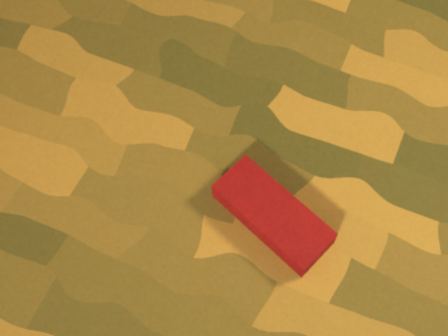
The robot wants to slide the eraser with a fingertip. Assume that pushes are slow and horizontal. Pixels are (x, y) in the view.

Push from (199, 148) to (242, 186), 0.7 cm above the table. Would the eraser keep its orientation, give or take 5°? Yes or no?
Yes
